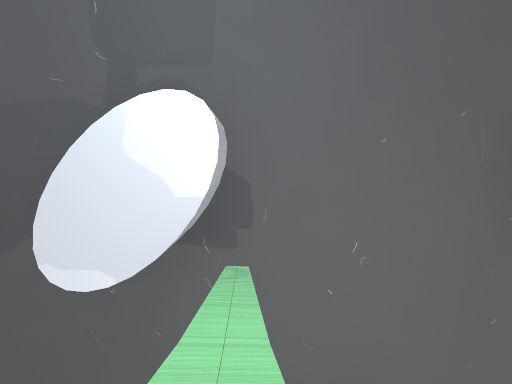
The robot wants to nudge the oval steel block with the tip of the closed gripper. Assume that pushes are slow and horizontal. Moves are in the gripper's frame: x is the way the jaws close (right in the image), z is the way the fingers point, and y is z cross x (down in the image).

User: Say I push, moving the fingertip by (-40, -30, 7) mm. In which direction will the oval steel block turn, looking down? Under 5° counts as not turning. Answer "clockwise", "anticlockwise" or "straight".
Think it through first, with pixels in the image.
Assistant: The push goes from (237, 271) to (159, 210).
In the image, it goes mostly left.
The center of mass is at (139, 191). Projected to the push's height, it's at (134, 192).
The push's line passes through the center of mass.
Pushing left, through the center of mass, slides it with almost no turn.
Answer: straight

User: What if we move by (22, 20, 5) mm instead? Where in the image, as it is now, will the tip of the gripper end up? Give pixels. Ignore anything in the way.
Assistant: (278, 297)

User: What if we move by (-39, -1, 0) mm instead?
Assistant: (162, 267)
